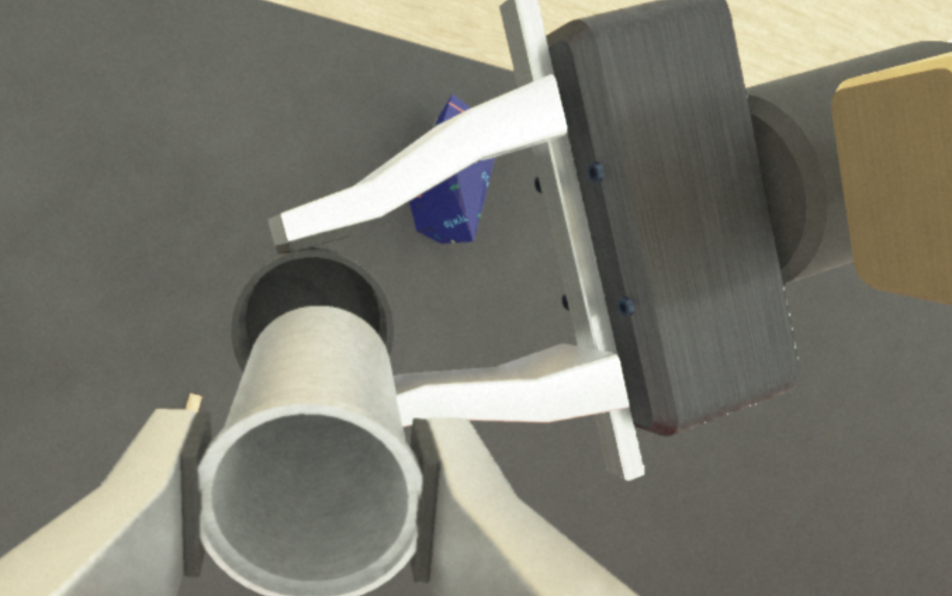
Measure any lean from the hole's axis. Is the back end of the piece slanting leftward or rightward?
It slants leftward.

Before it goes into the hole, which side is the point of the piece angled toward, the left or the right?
It's angled toward the right.

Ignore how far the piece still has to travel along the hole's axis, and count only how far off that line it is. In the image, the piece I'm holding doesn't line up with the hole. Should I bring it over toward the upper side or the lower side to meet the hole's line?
upper

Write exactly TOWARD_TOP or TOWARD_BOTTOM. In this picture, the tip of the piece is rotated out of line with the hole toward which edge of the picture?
TOWARD_TOP

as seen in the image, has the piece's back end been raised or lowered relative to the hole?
it's been lowered.

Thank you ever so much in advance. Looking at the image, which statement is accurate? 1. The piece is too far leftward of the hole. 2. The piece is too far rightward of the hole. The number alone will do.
2

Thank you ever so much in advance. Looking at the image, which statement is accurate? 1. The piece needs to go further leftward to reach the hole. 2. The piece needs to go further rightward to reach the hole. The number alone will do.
1

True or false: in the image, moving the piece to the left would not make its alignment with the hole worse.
True
